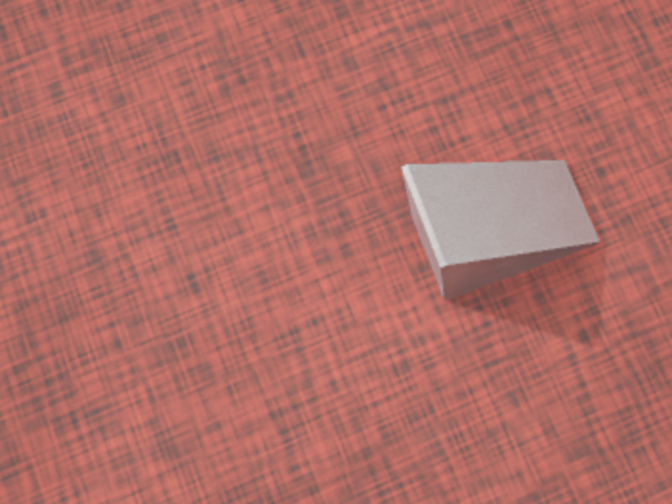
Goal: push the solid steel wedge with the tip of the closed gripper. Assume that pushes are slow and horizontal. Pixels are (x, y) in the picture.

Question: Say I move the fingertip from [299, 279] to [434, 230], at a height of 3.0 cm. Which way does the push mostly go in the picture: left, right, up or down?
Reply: right

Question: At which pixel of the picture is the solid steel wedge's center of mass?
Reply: [483, 225]

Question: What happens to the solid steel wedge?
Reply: It slides along with almost no turn.
